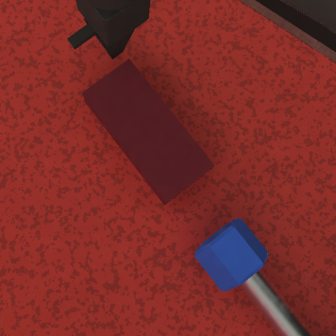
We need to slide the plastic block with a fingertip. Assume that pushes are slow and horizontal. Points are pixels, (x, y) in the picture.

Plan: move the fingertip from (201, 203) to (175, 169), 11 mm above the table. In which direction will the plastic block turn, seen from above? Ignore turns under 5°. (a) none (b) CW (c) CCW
a
